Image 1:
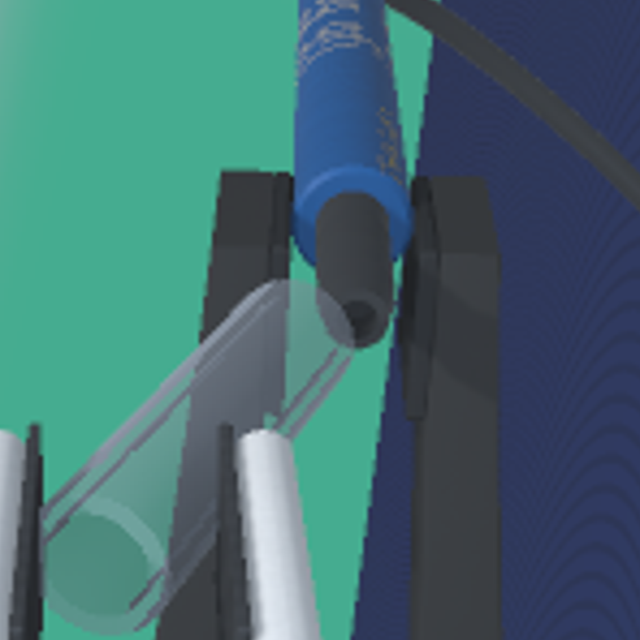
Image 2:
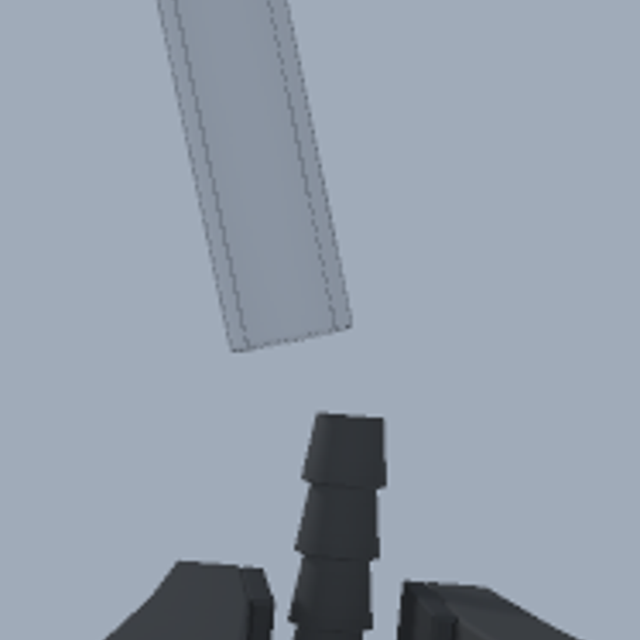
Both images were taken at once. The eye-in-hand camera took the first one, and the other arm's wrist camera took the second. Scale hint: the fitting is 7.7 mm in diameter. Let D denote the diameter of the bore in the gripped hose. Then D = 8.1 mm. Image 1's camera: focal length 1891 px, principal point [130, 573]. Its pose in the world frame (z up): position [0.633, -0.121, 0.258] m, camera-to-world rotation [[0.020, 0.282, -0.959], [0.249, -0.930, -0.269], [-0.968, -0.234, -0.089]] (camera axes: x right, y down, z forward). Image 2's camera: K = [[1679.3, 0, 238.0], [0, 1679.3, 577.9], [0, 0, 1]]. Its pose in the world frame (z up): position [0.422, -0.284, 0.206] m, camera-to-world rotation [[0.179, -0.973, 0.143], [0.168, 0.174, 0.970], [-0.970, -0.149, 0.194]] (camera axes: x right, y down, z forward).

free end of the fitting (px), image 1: [357, 319]
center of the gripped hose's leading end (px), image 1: [294, 337]
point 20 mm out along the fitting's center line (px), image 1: [361, 411]
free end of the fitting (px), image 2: [350, 415]
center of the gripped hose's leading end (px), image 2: [291, 340]
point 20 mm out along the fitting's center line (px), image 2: [372, 185]
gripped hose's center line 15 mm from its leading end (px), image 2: [257, 170]
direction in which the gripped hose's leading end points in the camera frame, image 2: [0.21, 0.97, 0.09]
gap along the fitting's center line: 6 mm
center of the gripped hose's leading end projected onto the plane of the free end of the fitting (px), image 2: [285, 409]
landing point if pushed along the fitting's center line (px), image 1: [295, 311]
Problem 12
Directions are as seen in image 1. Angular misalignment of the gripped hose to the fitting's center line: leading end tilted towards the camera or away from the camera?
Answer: away
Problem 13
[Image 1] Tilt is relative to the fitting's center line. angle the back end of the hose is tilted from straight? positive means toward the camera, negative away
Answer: +2°
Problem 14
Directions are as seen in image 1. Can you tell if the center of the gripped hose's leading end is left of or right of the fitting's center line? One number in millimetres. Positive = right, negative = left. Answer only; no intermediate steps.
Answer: -6
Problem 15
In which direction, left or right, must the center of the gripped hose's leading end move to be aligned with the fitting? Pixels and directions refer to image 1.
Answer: right
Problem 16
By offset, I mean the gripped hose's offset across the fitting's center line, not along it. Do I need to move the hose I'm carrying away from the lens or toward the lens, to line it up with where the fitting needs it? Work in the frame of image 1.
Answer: I need to move it away from the lens.
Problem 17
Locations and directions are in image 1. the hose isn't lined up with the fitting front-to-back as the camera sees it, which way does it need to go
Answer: back, away from the camera
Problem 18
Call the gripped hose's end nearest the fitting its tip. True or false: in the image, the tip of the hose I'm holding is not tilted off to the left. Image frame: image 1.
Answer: True
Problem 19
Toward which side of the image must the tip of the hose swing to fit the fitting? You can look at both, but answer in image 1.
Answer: Left
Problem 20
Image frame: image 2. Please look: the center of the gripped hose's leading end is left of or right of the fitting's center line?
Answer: left
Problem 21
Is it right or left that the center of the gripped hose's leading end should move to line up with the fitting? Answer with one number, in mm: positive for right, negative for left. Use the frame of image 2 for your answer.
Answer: 6
